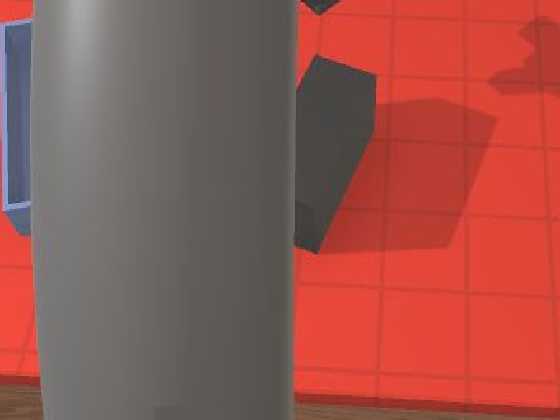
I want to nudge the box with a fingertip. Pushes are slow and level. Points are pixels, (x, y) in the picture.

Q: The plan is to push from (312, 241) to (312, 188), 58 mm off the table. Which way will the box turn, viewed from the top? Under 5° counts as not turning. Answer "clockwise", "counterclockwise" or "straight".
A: straight
